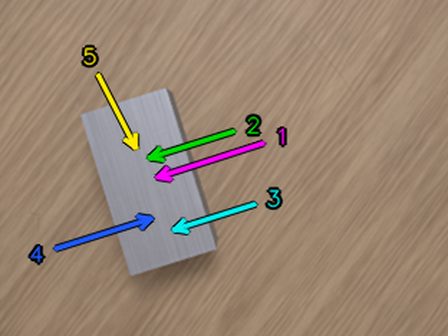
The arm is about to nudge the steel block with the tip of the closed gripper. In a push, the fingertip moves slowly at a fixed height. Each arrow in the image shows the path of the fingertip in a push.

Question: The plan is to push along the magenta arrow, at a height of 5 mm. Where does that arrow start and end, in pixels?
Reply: From (262, 143) to (157, 177)

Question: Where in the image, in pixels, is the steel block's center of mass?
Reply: (152, 179)

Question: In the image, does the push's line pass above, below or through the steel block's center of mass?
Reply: Through it

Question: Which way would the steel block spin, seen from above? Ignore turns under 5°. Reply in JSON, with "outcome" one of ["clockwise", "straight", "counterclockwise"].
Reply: {"outcome": "straight"}
